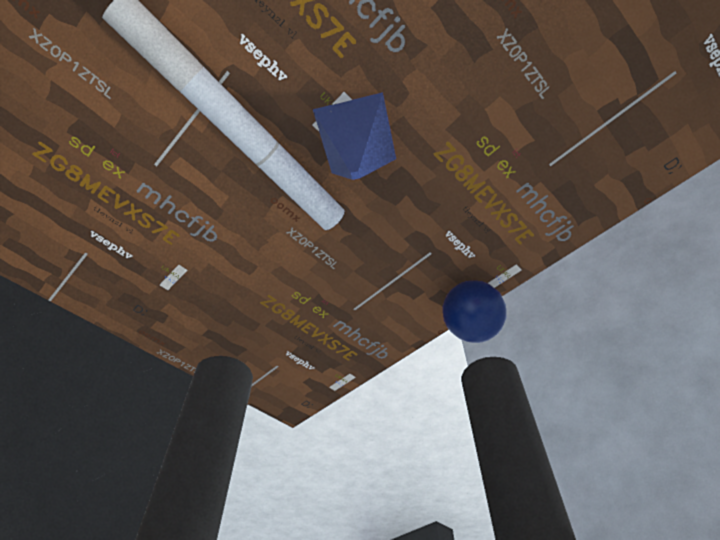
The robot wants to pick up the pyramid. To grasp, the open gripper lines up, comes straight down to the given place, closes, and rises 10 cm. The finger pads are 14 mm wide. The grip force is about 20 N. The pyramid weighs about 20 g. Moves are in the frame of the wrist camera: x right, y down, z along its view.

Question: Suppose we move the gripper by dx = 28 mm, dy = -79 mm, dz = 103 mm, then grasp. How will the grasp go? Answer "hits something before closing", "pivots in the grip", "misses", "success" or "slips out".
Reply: hits something before closing

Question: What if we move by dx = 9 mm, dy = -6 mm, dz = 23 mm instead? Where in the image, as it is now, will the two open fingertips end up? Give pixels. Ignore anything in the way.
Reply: [301, 335] and [474, 336]

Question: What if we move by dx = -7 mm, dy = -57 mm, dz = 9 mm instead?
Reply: [233, 153] and [426, 154]

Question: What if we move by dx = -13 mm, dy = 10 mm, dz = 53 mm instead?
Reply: [251, 366] and [393, 367]

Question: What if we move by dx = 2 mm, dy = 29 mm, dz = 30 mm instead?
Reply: [281, 445] and [446, 445]
